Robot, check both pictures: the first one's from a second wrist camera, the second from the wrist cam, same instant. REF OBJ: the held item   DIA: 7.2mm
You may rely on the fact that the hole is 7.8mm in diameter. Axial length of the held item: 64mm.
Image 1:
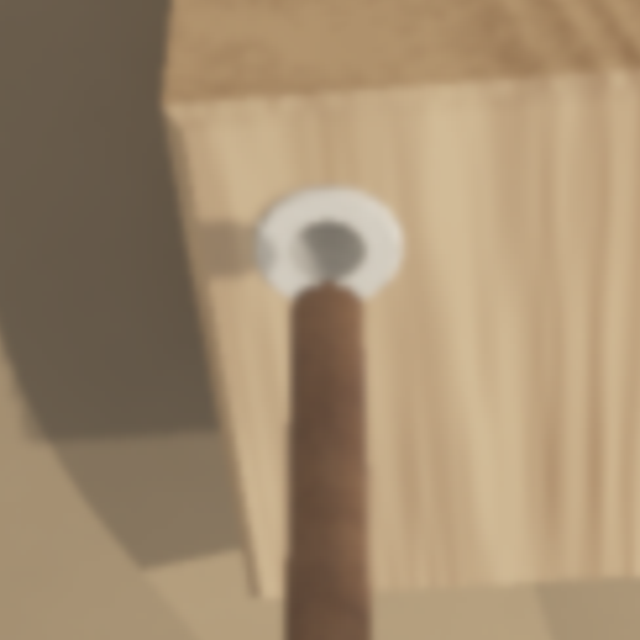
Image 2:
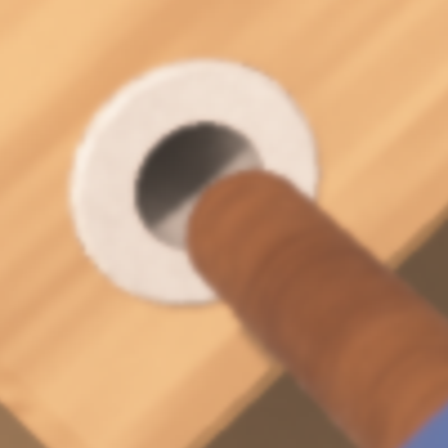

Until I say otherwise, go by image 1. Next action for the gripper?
It's lined up and straight, so slide it straight in.
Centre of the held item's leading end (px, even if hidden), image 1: (327, 306)
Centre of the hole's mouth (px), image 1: (327, 251)
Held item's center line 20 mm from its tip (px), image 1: (327, 458)
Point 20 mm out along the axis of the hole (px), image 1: (327, 394)
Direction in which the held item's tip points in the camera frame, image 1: [0.00, -0.70, 0.71]
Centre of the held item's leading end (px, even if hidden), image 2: (246, 229)
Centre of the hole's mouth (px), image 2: (200, 186)
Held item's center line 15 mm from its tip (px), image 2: (340, 321)
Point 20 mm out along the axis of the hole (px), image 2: (318, 301)
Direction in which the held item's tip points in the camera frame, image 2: [-0.45, -0.25, 0.86]
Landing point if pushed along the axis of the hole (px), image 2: (202, 186)
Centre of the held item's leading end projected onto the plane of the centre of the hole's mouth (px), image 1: (327, 252)
